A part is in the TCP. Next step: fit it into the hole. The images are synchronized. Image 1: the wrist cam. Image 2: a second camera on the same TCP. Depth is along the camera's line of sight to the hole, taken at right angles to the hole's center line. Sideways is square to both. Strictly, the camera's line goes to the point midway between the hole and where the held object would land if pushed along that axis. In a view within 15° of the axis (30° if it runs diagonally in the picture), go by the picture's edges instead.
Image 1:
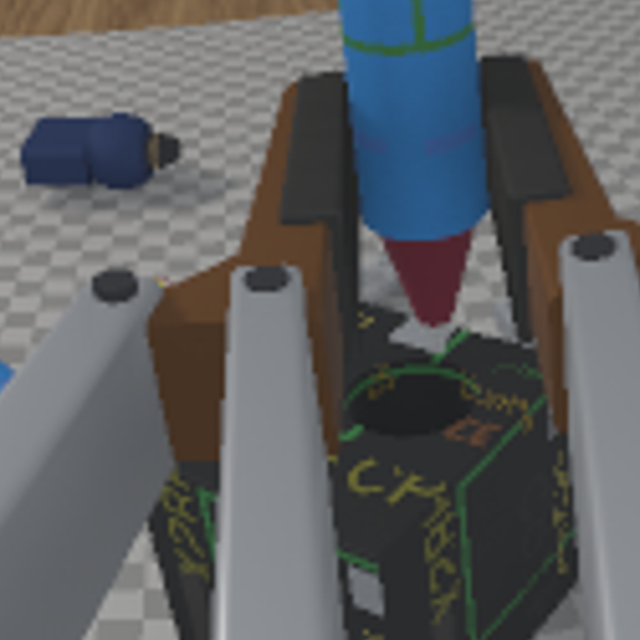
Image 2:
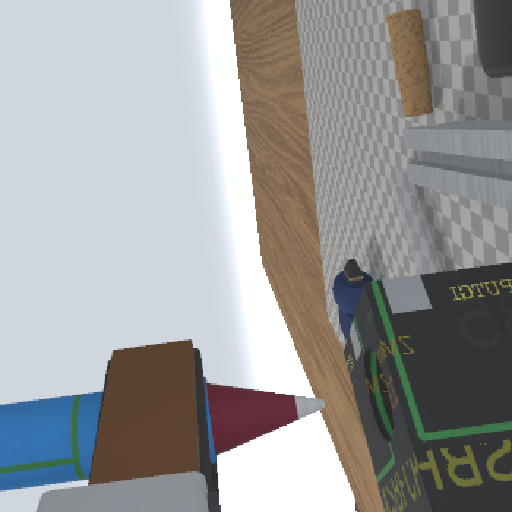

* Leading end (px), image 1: (438, 349)
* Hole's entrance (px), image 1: (411, 396)
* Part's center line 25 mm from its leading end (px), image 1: (425, 216)
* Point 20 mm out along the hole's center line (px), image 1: (401, 301)
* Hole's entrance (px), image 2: (377, 393)
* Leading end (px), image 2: (323, 403)
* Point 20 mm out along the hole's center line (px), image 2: (295, 404)
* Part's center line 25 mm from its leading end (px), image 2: (215, 418)
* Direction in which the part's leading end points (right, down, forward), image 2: [0.99, -0.13, -0.01]
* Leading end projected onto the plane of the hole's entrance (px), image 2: (386, 395)
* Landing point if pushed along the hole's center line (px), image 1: (444, 418)

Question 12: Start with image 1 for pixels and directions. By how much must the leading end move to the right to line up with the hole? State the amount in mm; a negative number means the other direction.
-4.7

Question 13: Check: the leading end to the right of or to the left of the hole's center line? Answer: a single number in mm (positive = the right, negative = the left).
4.7

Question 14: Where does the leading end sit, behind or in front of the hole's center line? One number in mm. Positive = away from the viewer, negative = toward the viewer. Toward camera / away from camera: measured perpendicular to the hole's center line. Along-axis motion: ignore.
-6.8

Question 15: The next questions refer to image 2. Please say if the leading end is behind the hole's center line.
No

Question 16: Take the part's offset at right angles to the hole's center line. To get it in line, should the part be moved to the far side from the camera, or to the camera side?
To the far side from the camera, 8.3 mm.
